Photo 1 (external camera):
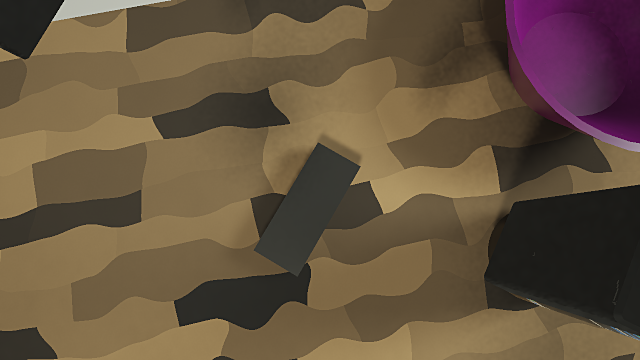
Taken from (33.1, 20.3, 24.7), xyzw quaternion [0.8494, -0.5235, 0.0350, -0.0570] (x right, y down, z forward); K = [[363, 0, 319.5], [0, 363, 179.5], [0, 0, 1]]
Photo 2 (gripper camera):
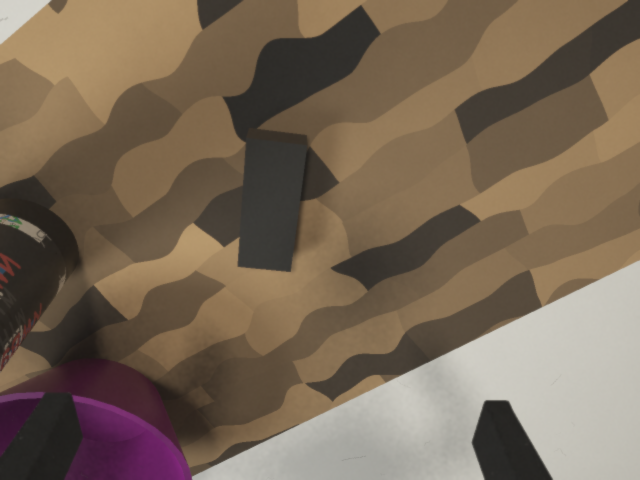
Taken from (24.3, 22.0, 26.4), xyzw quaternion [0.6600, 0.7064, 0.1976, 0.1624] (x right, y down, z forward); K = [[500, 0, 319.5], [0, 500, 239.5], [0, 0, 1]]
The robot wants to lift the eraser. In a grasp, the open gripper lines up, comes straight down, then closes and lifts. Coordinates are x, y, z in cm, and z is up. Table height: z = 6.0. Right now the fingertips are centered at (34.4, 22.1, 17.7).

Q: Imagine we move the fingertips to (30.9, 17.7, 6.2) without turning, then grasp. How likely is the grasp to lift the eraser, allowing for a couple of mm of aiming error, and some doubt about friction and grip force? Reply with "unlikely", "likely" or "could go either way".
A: unlikely

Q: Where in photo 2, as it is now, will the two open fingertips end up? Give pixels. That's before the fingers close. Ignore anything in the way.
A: (63, 125) and (308, 137)

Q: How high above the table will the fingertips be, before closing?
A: 0.2 cm
